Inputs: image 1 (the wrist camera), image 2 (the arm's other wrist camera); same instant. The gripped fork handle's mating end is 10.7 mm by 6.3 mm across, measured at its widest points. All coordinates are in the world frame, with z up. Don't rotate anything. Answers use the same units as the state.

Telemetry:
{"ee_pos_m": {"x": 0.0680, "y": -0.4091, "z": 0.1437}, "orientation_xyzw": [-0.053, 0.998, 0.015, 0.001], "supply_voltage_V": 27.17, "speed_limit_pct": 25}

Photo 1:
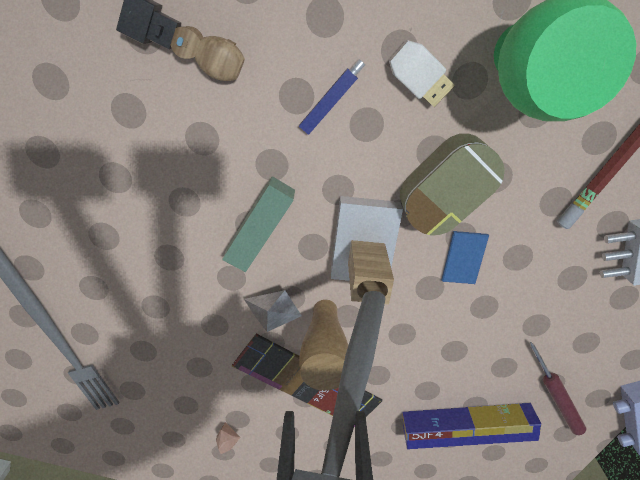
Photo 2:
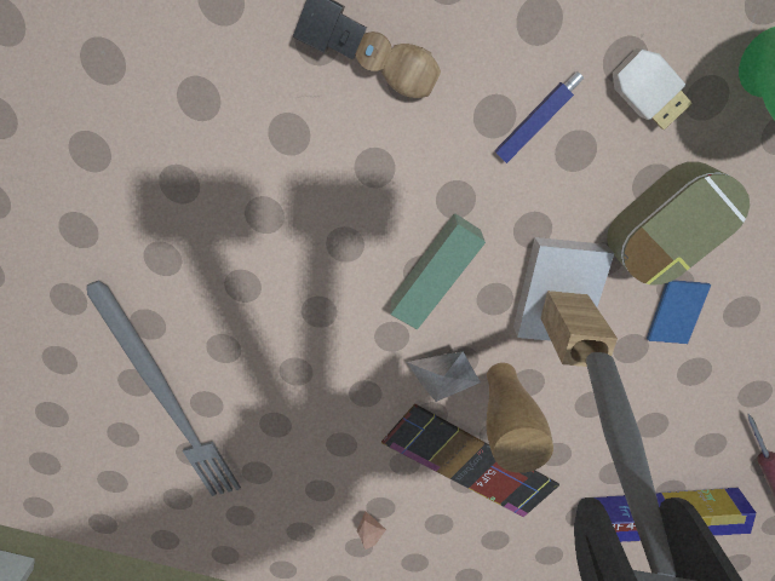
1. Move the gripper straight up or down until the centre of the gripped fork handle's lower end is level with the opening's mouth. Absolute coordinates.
{"x": 0.0680, "y": -0.4091, "z": 0.1353}

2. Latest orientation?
[-0.053, 0.998, 0.015, 0.001]
